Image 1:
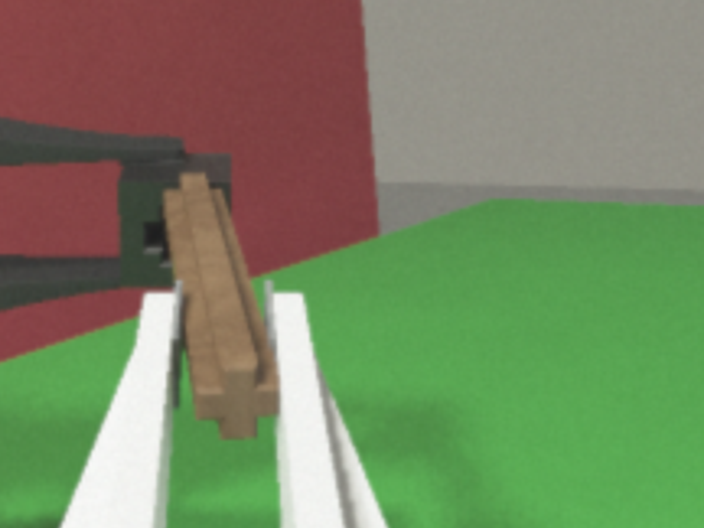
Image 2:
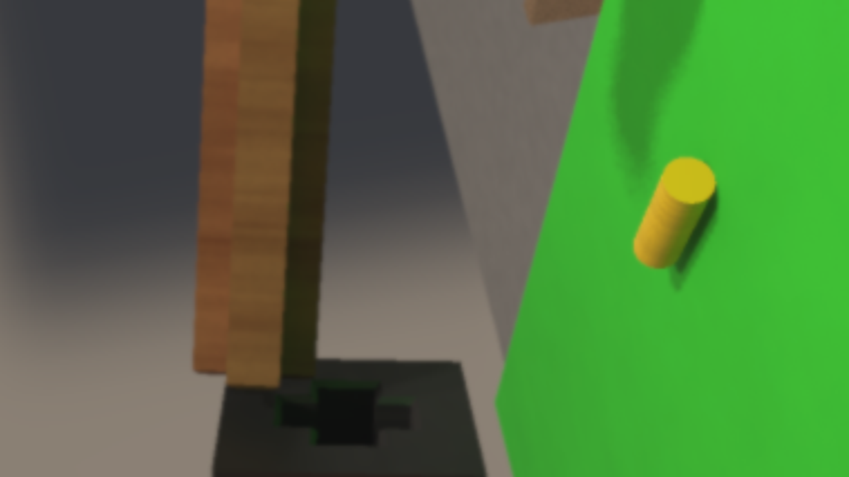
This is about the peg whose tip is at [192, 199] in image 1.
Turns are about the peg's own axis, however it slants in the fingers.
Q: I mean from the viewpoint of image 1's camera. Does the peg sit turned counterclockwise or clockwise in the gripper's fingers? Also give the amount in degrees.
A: 0°
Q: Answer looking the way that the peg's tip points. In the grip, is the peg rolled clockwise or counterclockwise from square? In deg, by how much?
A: 0°
